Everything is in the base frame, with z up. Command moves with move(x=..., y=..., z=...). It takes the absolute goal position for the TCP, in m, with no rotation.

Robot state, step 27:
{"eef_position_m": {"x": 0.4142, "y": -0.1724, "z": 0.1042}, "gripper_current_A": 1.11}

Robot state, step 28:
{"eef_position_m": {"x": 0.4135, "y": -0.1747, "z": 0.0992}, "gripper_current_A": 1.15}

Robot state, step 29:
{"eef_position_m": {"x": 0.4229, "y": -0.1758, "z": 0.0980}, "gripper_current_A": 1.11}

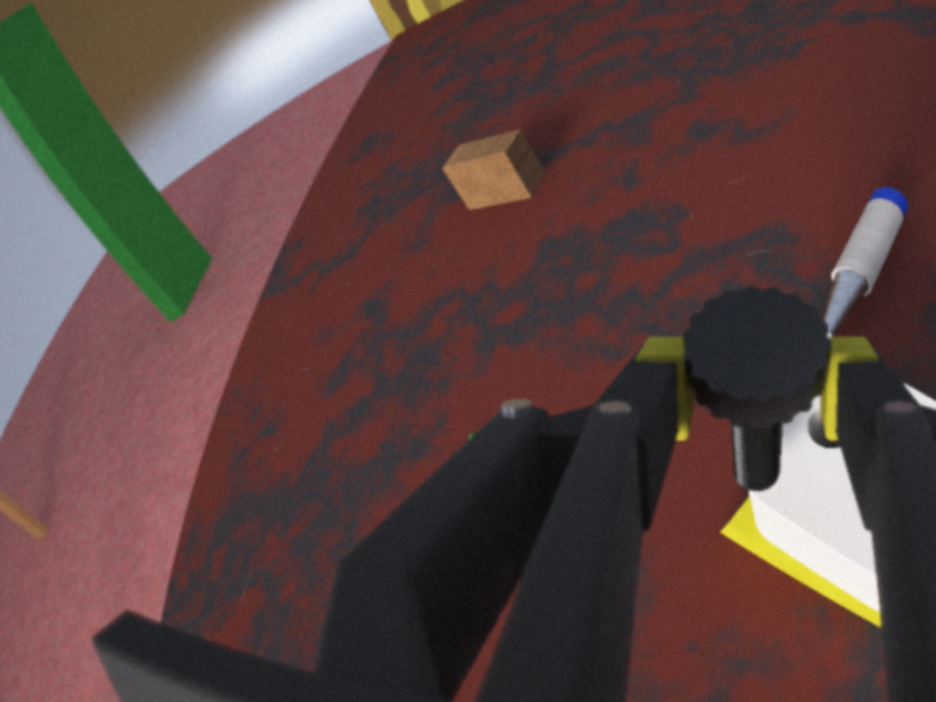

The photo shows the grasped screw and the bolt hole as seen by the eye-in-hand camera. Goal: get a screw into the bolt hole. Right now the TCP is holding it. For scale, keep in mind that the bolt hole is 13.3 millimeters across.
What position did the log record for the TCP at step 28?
{"x": 0.4135, "y": -0.1747, "z": 0.0992}
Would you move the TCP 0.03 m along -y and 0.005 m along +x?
move(x=0.4279, y=-0.2058, z=0.0980)
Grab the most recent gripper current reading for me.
1.11 A
